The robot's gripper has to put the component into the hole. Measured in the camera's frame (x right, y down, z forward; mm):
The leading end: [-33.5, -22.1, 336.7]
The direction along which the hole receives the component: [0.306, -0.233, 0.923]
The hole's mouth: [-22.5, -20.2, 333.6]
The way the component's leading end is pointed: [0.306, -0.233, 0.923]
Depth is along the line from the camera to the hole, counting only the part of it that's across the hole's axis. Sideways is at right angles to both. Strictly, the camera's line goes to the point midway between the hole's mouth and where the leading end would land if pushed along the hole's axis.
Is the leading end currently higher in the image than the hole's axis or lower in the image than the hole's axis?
Higher

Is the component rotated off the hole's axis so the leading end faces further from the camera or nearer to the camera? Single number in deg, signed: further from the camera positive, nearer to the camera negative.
0

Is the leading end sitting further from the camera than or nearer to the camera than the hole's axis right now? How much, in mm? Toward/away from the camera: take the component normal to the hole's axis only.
Further, 10 mm
